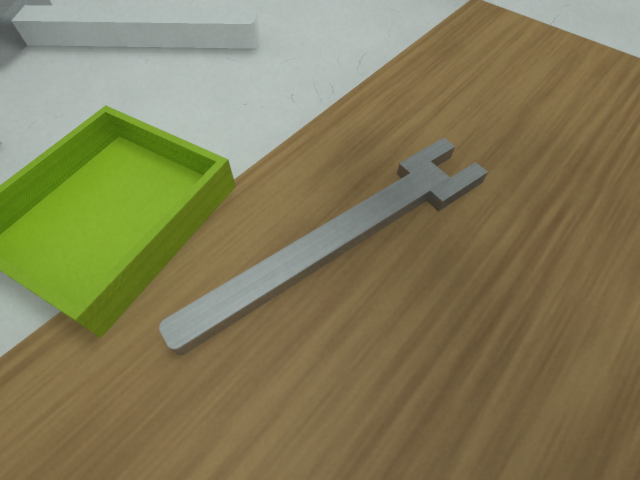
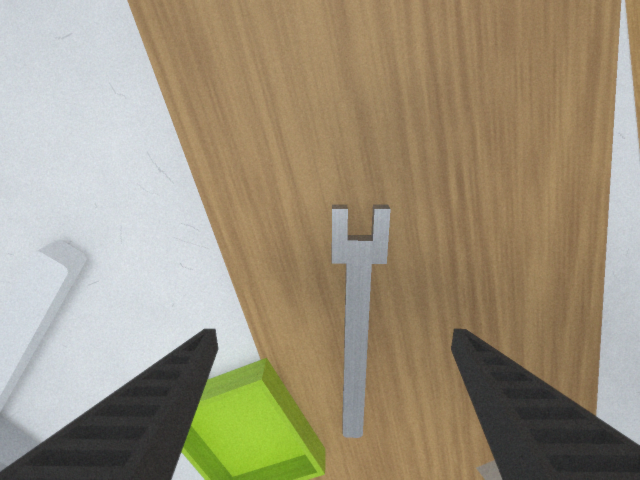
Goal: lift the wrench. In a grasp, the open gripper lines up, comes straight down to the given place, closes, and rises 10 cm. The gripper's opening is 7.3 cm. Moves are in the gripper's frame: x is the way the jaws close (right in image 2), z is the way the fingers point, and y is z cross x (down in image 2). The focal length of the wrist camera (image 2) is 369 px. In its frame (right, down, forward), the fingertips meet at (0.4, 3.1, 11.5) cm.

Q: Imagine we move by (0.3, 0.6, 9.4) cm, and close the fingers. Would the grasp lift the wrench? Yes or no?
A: Yes

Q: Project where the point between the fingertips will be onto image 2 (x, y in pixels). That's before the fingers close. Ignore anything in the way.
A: (337, 240)

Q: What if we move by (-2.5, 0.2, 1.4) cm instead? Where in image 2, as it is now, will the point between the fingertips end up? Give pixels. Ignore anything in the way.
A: (261, 319)

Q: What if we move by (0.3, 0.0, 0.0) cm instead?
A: (342, 339)

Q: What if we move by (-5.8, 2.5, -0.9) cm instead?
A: (150, 422)

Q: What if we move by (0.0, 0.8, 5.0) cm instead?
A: (332, 282)

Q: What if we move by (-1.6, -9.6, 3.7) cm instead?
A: (279, 2)

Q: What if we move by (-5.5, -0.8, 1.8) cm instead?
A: (176, 287)
